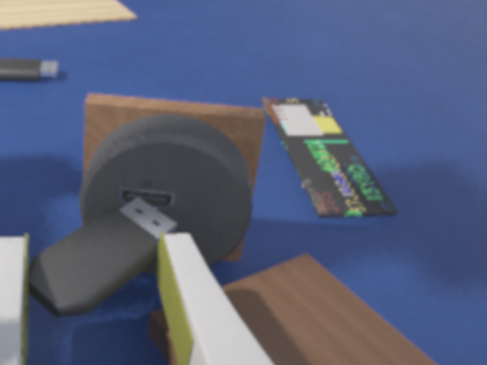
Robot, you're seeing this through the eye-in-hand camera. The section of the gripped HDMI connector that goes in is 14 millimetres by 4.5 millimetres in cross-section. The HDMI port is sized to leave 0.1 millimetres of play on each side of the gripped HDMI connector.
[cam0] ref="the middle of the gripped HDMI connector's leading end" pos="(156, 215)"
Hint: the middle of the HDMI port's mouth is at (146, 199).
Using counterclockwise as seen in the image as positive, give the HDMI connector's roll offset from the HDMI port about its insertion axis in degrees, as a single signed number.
-8

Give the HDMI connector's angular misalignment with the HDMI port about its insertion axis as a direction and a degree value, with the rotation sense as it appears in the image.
clockwise 8 deg

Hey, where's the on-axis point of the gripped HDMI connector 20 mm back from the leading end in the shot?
(106, 252)

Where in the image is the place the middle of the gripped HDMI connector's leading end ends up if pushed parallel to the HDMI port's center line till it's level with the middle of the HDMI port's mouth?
(158, 204)

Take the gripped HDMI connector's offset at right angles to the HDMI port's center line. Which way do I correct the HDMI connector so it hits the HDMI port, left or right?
left

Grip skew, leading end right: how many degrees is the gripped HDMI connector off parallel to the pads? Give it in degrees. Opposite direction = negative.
+48

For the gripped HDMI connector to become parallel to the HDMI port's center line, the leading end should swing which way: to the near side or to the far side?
Far side

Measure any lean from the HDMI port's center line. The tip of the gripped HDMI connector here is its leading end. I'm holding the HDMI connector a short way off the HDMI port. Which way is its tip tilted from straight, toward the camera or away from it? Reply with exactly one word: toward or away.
toward

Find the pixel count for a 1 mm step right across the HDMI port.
3.5

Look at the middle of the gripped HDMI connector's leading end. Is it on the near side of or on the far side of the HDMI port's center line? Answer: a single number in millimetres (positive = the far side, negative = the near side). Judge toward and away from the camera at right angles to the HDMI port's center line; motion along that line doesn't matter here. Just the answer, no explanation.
+1.1

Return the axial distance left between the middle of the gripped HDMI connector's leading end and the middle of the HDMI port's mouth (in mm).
5.7
